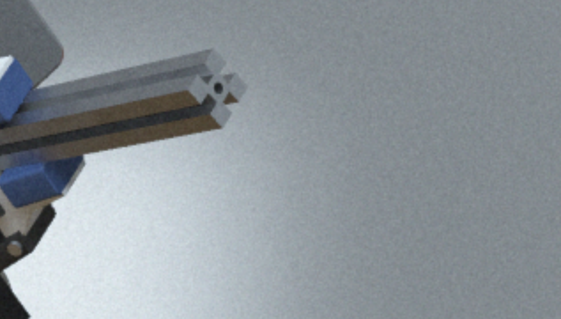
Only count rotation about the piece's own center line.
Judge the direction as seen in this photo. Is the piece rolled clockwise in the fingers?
No
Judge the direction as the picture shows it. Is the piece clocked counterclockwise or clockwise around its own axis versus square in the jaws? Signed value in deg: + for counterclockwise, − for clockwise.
8
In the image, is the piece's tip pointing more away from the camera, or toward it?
Toward
